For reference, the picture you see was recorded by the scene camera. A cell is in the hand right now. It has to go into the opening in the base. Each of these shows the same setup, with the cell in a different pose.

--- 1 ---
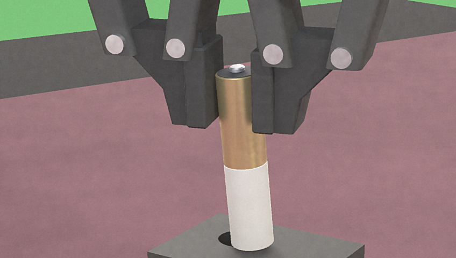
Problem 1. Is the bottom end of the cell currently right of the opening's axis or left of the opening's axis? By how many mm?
Right, 3 mm
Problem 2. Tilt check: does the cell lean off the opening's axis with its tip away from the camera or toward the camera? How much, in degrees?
Away, 4 degrees
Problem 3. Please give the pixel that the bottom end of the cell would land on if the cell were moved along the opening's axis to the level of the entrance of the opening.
(252, 245)
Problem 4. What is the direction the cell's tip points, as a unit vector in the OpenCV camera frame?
[0.09, 0.94, 0.33]
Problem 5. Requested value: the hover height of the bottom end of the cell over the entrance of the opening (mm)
1 mm

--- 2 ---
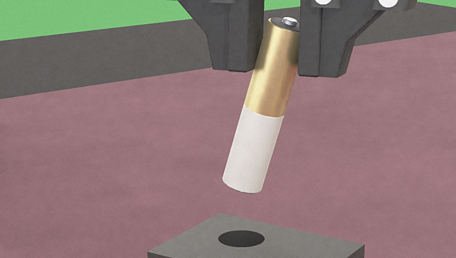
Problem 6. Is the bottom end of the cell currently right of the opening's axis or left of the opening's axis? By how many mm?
0 mm
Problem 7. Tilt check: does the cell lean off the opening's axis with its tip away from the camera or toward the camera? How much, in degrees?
Away, 5 degrees
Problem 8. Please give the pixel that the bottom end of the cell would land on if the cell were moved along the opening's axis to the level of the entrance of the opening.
(241, 224)
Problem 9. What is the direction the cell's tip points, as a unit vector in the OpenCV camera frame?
[-0.26, 0.90, 0.34]
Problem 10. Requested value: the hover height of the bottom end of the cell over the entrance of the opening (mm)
11 mm

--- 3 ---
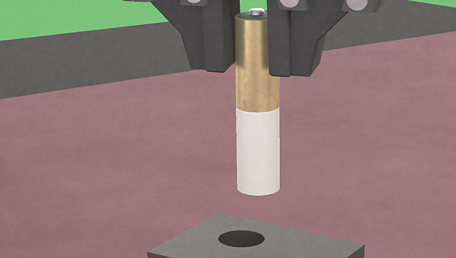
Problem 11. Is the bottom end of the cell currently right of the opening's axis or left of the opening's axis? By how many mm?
Right, 4 mm
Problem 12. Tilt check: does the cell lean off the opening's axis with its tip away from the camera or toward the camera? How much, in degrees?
Away, 2 degrees
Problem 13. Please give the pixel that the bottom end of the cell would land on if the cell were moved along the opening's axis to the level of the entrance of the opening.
(258, 236)
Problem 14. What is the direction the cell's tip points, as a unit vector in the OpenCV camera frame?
[0.02, 0.95, 0.30]
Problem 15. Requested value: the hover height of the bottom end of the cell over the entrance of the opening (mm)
13 mm

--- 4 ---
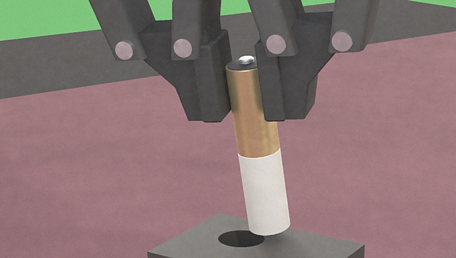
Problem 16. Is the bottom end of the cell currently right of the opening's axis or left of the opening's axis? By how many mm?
Right, 7 mm
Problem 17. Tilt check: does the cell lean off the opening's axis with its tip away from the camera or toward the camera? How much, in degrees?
Away, 6 degrees
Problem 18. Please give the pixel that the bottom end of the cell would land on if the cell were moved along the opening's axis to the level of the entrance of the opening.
(269, 232)
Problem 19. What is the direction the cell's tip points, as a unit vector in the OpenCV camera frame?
[0.14, 0.92, 0.36]
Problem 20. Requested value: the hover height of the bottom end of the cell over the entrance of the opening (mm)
2 mm

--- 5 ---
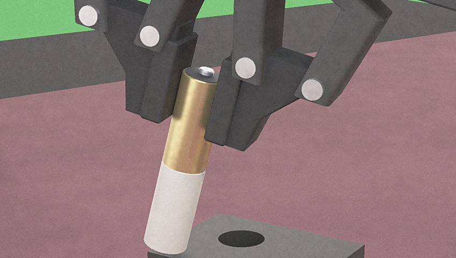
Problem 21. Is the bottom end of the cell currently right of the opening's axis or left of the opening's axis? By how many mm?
Left, 19 mm
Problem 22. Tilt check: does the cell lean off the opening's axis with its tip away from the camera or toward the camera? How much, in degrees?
Away, 6 degrees
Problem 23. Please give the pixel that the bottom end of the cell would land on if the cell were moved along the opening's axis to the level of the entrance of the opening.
(165, 254)
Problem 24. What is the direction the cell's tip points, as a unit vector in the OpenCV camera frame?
[-0.23, 0.91, 0.34]
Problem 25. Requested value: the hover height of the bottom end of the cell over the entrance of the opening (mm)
3 mm

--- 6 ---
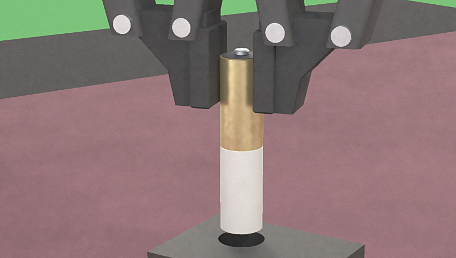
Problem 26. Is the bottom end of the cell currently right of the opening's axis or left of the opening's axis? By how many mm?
0 mm
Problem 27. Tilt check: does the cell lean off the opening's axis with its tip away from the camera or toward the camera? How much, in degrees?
0 degrees
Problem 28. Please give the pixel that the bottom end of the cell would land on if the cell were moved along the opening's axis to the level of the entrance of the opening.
(241, 238)
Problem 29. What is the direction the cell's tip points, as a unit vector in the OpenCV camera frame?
[0.00, 0.96, 0.26]
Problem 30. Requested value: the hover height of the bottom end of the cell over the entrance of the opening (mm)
3 mm
